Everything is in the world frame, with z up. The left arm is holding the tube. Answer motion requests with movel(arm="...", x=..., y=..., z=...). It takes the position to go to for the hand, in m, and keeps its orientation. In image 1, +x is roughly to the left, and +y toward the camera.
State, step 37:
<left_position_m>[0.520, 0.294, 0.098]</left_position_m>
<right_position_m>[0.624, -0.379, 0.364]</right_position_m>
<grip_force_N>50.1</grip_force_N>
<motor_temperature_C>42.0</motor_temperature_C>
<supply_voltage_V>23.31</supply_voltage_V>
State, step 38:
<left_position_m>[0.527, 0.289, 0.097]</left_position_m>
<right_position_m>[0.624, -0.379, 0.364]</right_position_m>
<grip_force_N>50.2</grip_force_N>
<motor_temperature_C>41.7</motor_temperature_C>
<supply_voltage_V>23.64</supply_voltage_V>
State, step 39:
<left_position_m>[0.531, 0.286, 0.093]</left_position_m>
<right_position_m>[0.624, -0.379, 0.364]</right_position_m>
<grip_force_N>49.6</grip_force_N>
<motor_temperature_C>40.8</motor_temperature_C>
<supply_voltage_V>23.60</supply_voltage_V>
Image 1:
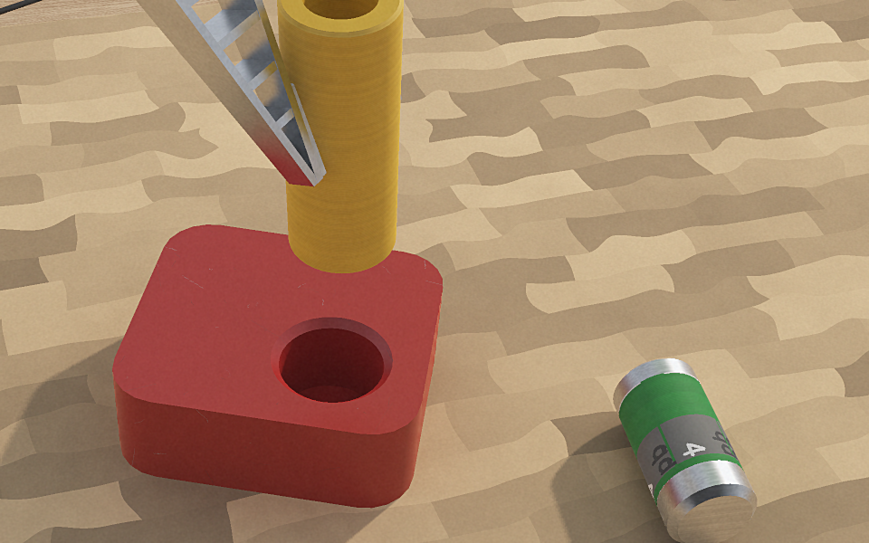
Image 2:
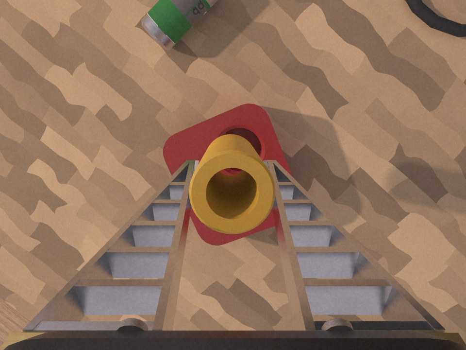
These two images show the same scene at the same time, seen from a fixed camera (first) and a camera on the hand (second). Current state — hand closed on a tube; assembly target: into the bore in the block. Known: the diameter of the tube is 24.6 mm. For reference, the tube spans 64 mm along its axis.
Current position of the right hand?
[0.624, -0.379, 0.364]

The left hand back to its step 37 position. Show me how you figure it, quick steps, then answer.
Now at [0.531, 0.286, 0.093]
Move by [-0.011, 0.008, 0.005]
x: 0.531 - 0.011 = 0.520
y: 0.286 + 0.008 = 0.294
z: 0.093 + 0.005 = 0.098
=> movel(arm="left", x=0.520, y=0.294, z=0.098)

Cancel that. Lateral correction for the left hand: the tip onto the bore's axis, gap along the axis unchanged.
movel(arm="left", x=0.532, y=0.288, z=0.093)

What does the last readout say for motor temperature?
40.8 C
